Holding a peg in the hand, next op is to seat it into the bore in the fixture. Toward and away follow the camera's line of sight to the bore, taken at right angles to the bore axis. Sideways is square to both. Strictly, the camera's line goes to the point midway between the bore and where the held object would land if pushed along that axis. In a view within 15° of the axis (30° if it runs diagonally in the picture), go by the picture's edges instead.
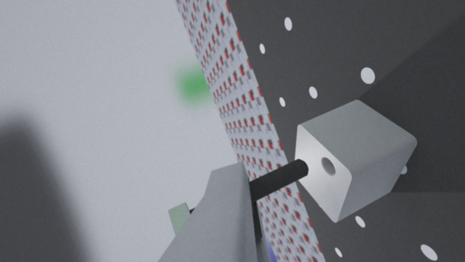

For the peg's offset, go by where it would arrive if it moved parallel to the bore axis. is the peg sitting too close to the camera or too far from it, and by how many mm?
too close to the camera, 4 mm
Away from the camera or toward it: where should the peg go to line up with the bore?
Away from it
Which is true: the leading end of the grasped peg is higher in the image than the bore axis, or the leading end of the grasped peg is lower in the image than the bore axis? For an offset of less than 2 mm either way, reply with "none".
higher
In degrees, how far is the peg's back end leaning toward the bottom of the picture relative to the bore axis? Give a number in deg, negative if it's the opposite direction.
0
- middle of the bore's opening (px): (328, 166)
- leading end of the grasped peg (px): (304, 165)
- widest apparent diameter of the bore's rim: 19 px
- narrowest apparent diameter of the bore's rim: 9 px
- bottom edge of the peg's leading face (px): (307, 171)
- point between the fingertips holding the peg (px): (236, 192)
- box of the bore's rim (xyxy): [321, 158, 334, 175]
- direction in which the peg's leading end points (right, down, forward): [0.90, -0.37, 0.23]
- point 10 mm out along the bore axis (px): (313, 173)
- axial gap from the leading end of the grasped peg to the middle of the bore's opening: 14 mm
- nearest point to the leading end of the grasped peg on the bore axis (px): (307, 176)
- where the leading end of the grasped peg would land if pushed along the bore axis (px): (326, 155)
